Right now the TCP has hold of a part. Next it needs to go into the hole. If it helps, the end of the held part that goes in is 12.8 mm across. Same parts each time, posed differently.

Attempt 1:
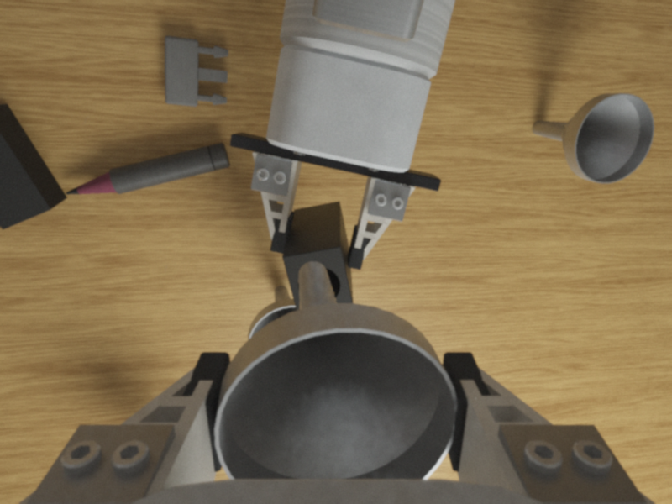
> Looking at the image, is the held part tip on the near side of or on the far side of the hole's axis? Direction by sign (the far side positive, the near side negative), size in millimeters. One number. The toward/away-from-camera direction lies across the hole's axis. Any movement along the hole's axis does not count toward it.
-27.0
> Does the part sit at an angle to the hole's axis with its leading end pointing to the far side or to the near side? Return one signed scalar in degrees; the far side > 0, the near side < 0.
+1
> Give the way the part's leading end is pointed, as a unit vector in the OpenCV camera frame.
[-0.12, -0.39, 0.91]
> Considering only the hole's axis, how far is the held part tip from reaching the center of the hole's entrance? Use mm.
42.9 mm

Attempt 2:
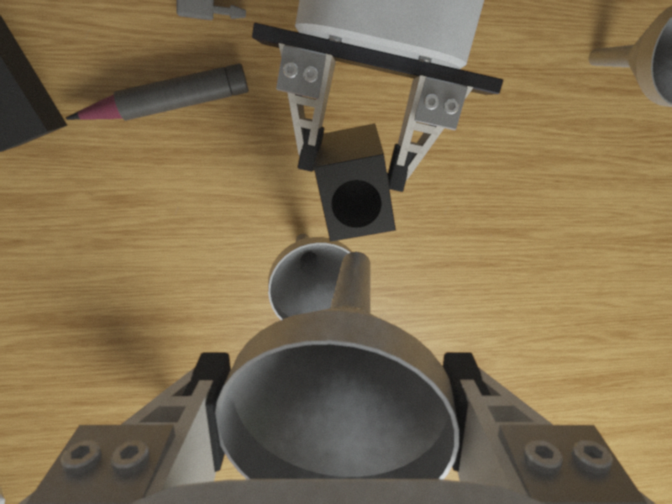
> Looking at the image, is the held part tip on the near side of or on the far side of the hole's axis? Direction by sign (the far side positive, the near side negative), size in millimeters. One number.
+13.9
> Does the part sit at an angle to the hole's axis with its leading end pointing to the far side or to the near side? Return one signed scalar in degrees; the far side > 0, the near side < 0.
-3
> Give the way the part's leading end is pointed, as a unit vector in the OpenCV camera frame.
[0.10, -0.46, 0.88]
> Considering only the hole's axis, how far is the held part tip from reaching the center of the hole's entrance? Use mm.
24.8 mm

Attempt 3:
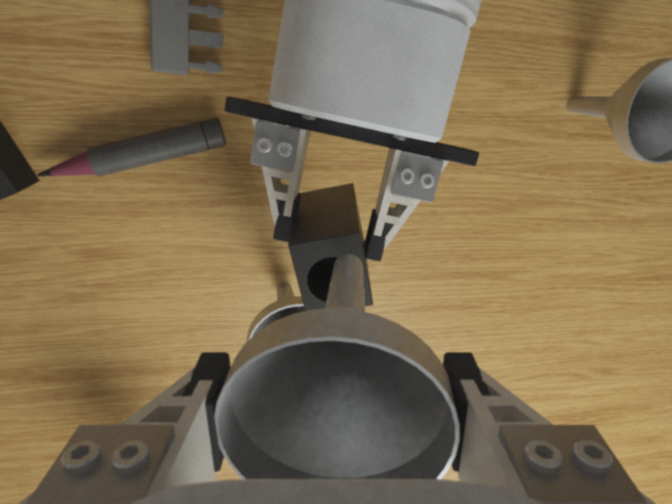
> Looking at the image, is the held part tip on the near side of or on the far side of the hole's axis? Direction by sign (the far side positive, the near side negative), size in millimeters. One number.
-10.0
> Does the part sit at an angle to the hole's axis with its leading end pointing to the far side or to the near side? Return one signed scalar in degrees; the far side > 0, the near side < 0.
-3
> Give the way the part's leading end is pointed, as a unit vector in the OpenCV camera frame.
[0.06, -0.44, 0.90]
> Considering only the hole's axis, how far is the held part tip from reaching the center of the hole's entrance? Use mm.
9.3 mm

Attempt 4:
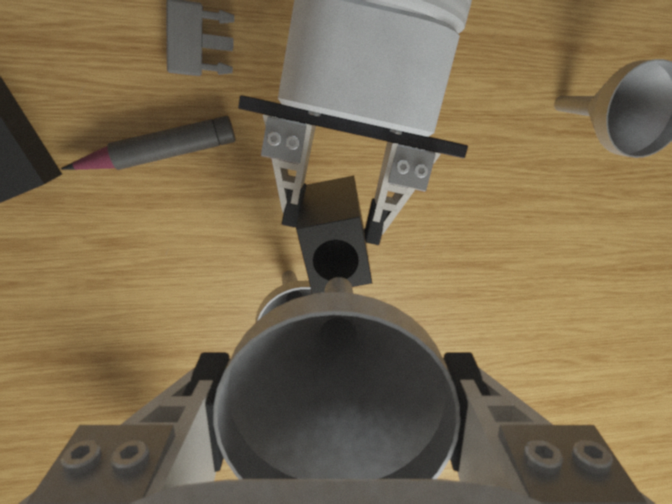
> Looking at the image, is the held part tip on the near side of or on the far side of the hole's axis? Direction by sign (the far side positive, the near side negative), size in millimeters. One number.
-1.9
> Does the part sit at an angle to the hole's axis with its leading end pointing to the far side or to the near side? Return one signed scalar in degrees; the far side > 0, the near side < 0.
+7
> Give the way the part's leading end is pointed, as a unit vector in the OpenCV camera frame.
[0.01, -0.29, 0.96]
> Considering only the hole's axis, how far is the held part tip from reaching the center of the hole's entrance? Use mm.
30.3 mm

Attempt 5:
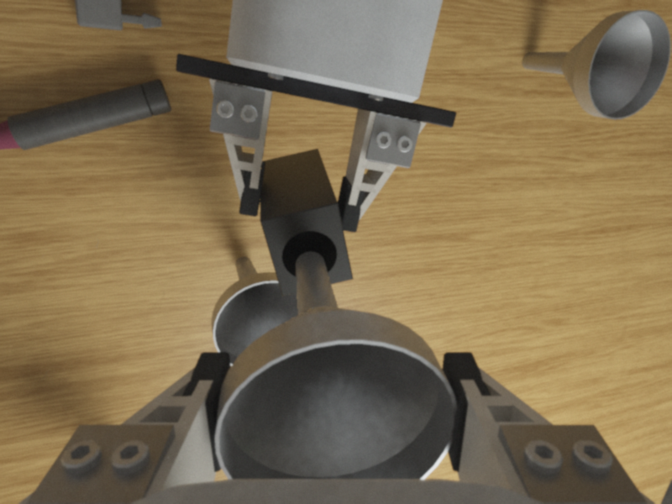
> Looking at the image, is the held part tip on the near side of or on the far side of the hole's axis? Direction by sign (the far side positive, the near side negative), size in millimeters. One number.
+2.2
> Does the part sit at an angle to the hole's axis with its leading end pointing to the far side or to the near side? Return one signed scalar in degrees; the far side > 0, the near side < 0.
0
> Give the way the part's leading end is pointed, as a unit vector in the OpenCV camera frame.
[-0.13, -0.46, 0.88]
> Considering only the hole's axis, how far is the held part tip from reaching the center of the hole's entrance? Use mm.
2.1 mm

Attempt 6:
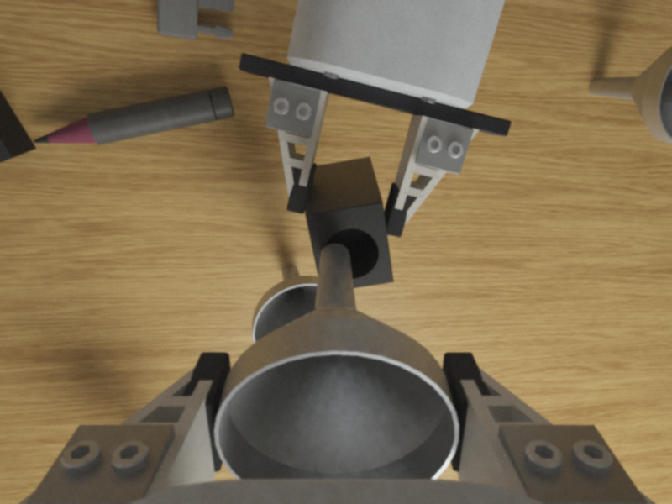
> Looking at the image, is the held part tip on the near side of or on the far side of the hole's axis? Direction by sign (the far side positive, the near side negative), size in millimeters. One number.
-0.7
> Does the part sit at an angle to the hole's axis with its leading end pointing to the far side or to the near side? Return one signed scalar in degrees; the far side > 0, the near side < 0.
-7
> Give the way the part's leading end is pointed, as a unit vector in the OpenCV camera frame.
[-0.01, -0.51, 0.86]
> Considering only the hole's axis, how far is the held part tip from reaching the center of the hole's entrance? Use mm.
2.4 mm

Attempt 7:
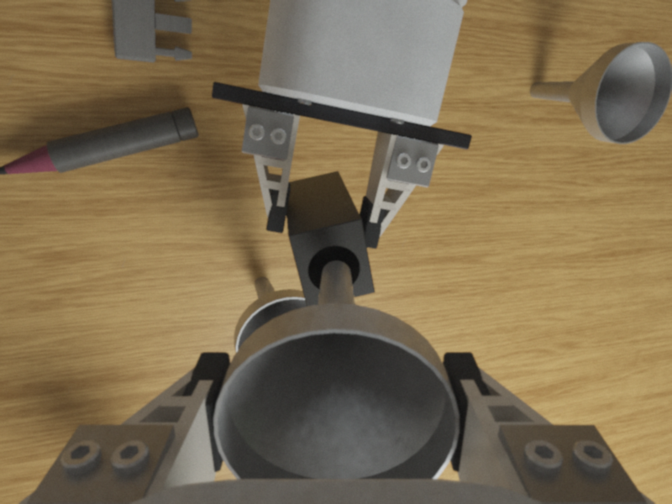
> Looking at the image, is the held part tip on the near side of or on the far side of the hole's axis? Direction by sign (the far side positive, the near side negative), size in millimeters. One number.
-1.8
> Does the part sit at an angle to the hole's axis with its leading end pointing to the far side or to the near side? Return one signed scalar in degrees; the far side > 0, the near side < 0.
+2
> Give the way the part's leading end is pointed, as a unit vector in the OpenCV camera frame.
[0.00, -0.40, 0.92]
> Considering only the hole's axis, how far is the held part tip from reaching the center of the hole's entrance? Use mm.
6.9 mm

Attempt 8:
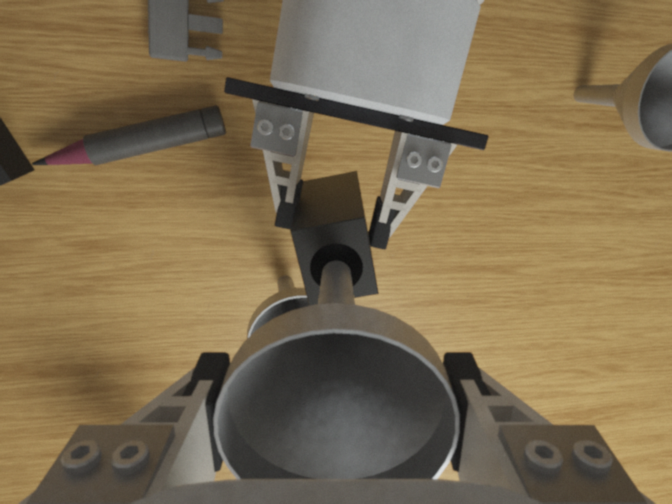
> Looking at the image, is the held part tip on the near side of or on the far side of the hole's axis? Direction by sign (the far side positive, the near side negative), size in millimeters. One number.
0.0
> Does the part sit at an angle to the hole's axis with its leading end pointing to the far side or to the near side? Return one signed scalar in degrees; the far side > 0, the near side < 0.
0
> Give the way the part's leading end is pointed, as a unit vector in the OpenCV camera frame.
[0.00, -0.40, 0.92]
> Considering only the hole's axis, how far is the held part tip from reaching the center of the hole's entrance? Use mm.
4.7 mm
